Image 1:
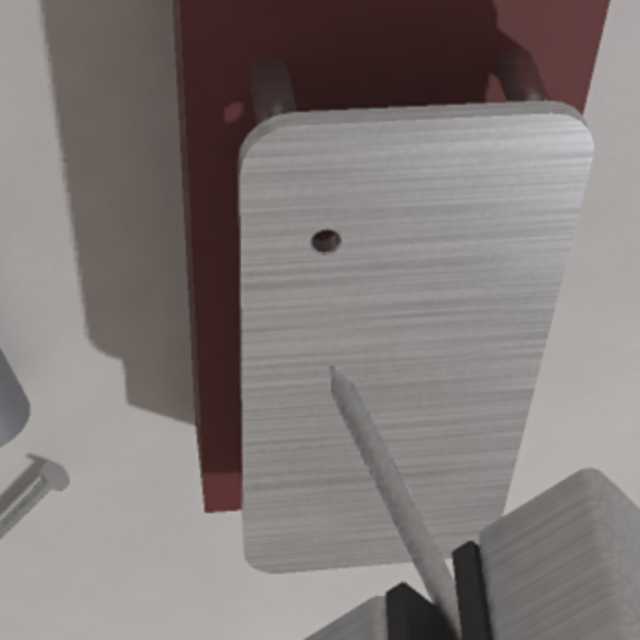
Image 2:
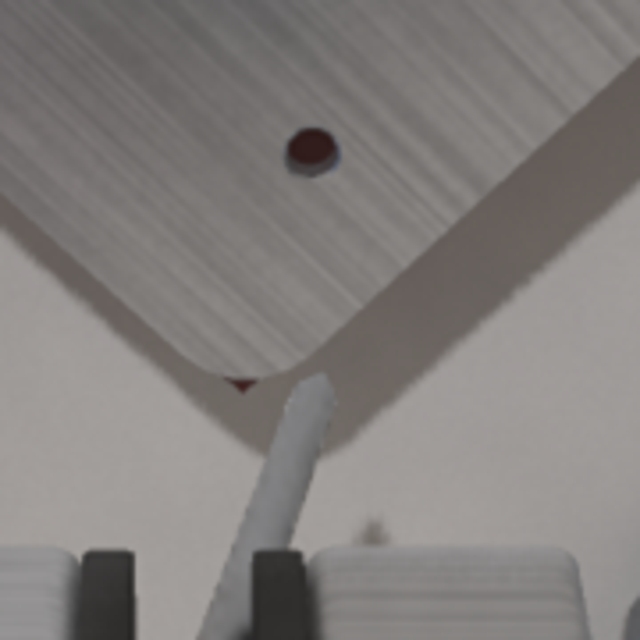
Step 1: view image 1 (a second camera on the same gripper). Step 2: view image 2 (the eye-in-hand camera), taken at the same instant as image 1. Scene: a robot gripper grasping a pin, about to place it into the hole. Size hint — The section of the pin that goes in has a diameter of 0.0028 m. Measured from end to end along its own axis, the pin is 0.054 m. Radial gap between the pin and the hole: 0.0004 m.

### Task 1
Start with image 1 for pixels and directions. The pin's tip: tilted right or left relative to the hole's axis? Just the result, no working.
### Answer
Left
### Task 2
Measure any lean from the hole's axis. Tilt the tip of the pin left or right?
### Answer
Right
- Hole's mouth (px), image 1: (325, 242)
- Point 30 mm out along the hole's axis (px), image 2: (333, 336)
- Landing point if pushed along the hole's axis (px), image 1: (302, 220)
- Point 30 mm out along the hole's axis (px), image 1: (363, 418)
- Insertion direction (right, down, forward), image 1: [-0.13, -0.80, 0.59]
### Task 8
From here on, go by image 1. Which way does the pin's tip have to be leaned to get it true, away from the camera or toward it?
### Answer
Toward
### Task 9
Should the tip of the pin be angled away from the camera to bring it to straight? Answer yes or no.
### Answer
no
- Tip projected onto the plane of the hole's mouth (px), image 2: (306, 218)
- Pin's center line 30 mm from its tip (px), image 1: (430, 564)
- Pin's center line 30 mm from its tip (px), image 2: (243, 593)
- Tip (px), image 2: (322, 375)
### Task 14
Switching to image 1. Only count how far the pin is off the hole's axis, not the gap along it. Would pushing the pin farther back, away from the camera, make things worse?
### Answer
No
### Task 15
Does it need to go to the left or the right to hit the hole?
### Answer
right
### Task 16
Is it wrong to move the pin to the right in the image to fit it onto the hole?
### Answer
No
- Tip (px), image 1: (331, 367)
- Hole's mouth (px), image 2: (312, 153)
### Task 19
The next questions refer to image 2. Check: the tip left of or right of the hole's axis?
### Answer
Left
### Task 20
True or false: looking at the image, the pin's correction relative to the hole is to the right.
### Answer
True
